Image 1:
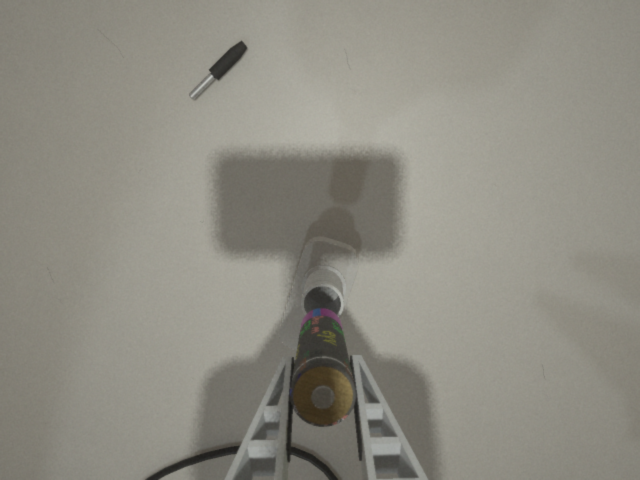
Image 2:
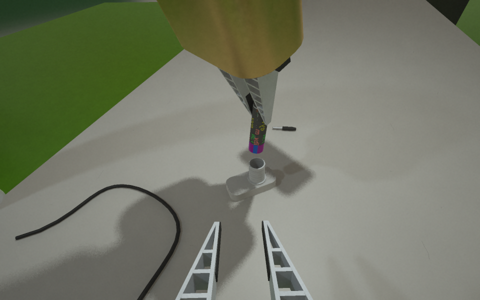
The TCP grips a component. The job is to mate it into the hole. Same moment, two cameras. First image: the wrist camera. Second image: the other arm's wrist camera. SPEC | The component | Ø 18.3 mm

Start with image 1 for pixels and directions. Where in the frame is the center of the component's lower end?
(321, 328)

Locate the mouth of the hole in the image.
(322, 304)

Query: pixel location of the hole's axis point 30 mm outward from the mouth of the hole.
(320, 327)

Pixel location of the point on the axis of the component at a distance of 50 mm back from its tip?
(322, 373)

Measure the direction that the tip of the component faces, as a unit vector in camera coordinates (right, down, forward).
[0.00, -0.07, 1.00]

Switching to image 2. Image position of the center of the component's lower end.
(255, 148)

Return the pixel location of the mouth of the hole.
(256, 163)

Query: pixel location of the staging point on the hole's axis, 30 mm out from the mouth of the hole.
(256, 146)

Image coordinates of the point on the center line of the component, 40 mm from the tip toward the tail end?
(259, 121)

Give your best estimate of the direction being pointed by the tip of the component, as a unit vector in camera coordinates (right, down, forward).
[-0.05, 0.74, 0.67]

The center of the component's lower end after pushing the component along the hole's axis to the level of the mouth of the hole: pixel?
(256, 163)

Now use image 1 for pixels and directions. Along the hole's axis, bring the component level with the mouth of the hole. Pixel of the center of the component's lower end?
(322, 307)

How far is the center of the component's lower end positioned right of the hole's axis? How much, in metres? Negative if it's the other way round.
0.0004

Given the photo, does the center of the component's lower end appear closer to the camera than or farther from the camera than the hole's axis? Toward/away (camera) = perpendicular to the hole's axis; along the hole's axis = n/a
Farther

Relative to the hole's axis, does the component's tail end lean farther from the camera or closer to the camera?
Closer
